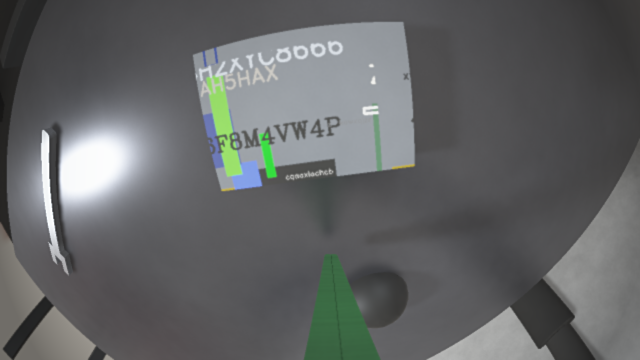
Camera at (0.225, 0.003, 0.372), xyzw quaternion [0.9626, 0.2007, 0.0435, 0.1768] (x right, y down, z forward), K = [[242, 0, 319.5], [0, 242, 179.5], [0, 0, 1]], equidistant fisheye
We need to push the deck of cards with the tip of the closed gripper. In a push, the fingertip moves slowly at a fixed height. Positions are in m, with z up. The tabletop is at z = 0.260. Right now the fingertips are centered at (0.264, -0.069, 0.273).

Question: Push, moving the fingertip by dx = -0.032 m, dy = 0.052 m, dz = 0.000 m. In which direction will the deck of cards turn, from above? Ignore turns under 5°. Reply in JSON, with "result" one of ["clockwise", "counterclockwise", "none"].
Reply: {"result": "none"}
